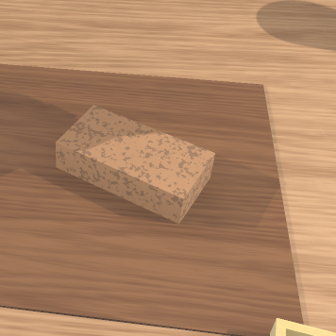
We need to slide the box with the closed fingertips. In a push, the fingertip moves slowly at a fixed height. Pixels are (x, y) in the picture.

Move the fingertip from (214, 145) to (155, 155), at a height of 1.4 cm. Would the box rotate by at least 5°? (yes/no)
yes
